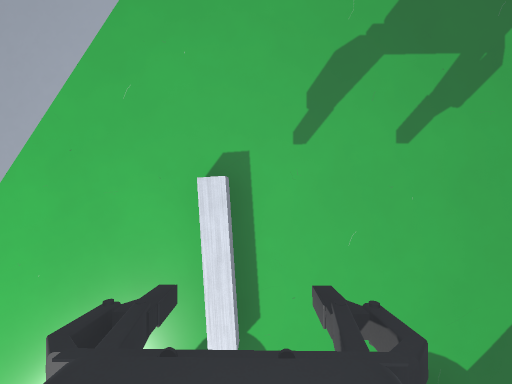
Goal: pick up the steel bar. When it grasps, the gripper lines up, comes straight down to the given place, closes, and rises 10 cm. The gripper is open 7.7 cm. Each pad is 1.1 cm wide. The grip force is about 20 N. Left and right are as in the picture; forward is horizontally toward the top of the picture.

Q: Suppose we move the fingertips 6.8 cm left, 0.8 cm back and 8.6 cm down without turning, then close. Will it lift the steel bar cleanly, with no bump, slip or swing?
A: No.

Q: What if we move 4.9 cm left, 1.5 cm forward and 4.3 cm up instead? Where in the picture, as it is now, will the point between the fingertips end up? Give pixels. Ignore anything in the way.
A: (114, 299)

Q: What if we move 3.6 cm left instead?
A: (182, 293)
